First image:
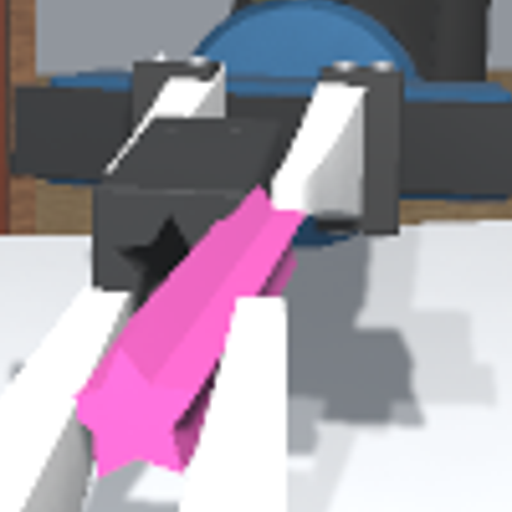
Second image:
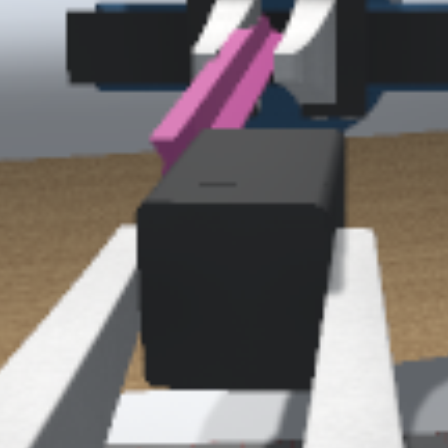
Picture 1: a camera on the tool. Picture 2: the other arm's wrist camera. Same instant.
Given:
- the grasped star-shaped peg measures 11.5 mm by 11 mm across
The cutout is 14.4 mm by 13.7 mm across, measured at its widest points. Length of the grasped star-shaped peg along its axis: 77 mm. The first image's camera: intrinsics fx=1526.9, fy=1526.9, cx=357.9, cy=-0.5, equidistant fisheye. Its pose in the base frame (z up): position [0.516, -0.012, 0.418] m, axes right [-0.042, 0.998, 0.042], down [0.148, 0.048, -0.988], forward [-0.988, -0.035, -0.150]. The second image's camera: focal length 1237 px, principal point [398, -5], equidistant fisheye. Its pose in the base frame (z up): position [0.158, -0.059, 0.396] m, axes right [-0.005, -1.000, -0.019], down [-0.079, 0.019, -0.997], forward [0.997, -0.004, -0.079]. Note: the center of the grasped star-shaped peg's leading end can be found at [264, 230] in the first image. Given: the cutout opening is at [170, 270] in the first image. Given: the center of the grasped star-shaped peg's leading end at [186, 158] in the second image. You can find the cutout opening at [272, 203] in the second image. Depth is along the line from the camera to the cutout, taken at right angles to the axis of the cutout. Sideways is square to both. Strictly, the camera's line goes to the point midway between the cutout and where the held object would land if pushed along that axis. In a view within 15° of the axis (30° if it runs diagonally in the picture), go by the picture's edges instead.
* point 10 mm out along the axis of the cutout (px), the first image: [157, 295]
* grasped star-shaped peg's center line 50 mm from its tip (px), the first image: [192, 331]
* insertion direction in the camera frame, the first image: [0.05, -0.14, 0.99]
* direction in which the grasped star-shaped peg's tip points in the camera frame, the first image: [0.08, -0.05, 1.00]
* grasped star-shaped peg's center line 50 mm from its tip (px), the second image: [240, 74]
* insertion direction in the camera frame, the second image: [0.00, 0.08, -1.00]
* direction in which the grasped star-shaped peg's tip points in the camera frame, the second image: [-0.03, 0.18, -0.98]
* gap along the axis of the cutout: 0.8 mm
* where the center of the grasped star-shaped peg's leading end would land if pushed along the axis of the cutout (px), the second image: [185, 159]
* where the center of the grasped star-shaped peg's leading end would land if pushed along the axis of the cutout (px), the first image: [264, 229]

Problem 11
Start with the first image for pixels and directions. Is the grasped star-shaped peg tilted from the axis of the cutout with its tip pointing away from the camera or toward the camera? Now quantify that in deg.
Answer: away, 4°

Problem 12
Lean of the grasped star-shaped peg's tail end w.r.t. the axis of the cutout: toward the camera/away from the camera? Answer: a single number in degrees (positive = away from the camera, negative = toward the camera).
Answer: -4

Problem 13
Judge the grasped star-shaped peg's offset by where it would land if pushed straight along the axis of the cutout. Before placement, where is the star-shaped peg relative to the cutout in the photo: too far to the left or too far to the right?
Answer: It's too far to the right.

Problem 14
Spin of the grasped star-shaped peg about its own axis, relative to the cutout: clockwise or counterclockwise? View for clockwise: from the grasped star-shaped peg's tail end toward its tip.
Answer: counterclockwise

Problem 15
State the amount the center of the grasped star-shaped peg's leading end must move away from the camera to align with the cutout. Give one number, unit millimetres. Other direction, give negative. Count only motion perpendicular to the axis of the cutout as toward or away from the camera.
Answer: 10.6

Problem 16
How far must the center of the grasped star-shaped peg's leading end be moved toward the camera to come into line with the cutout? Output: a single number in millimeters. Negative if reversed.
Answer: -10.6

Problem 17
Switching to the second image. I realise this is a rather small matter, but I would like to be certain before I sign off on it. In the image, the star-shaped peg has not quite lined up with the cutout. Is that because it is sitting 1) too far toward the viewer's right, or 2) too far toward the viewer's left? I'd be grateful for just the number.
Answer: 2

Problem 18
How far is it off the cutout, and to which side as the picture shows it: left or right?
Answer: 13.8 mm to the left
